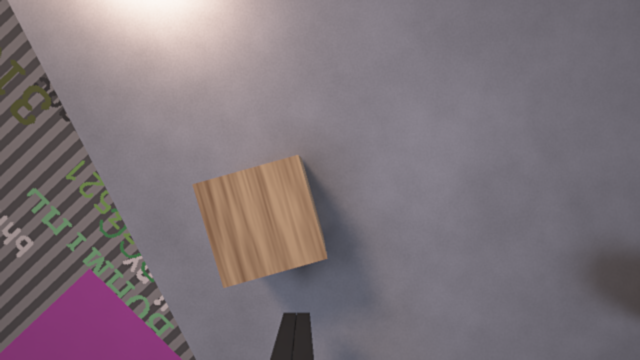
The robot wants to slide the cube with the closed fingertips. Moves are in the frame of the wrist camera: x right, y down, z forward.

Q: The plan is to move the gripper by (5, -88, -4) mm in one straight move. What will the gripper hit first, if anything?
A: The cube

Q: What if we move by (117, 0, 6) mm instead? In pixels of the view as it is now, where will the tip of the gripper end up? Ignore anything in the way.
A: (562, 318)

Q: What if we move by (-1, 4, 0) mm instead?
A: (293, 333)

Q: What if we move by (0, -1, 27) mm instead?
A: (300, 298)

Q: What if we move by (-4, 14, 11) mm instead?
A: (288, 343)

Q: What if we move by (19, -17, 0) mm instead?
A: (342, 282)
